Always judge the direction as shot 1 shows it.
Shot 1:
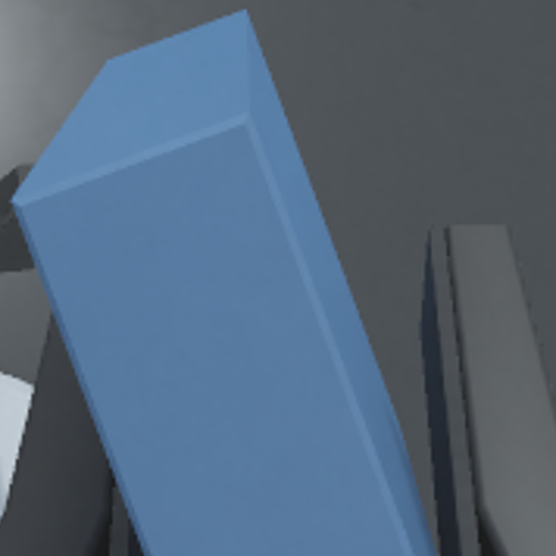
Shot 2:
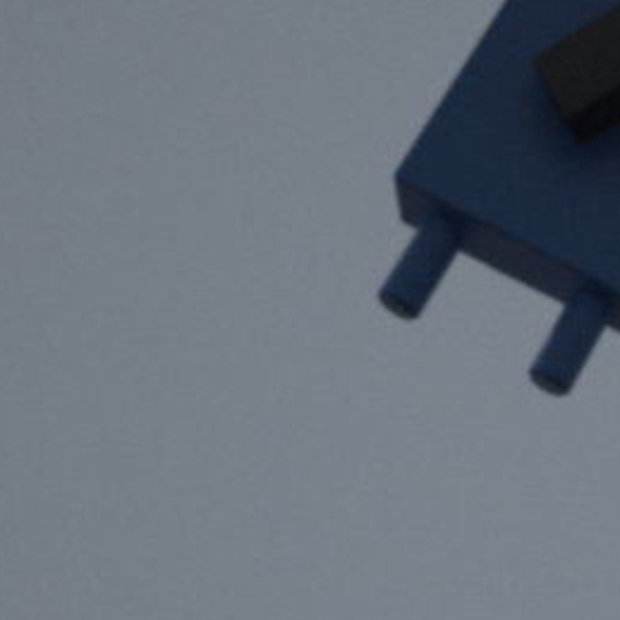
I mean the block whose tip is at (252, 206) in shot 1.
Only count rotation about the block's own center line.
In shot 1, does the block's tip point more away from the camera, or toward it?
Away

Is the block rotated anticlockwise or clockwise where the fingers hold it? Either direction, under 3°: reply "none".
Anticlockwise
